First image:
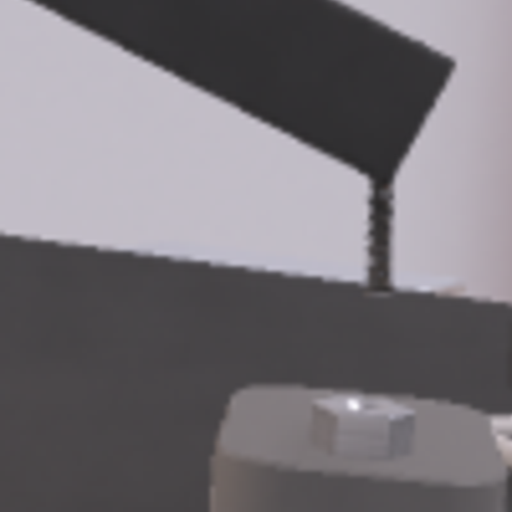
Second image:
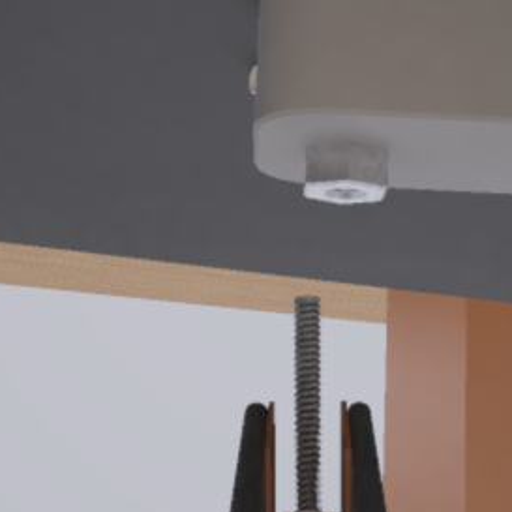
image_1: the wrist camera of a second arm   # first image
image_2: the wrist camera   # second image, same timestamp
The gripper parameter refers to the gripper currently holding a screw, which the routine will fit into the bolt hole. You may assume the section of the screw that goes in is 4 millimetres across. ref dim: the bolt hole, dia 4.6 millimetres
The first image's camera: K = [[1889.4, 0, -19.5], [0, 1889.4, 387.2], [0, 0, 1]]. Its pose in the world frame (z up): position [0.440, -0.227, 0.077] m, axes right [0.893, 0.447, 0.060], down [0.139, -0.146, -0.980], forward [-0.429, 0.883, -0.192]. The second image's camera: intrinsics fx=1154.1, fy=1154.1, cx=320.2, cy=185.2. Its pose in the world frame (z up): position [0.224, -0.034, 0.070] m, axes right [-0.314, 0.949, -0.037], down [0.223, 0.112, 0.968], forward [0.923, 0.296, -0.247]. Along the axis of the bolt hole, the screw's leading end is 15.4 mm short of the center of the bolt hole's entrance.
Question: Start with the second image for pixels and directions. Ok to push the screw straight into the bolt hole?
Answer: Not yet. Swing the screw's rear end 3 deg to the left and 4 deg further from the camera, pivoting on its tip. Shift the screw 4.8 mm to the right. Then push it straight in.
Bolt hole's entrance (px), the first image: (364, 405)
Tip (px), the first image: (378, 296)
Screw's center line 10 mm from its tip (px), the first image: (380, 219)
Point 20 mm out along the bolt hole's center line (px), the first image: (379, 257)
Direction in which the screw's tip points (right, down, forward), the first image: [0.00, 0.99, 0.14]
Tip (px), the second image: (307, 298)
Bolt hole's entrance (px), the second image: (345, 193)
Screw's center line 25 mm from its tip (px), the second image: (308, 480)
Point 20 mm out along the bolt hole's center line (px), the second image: (340, 331)
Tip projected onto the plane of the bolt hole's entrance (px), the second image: (311, 192)
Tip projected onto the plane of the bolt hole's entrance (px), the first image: (366, 412)
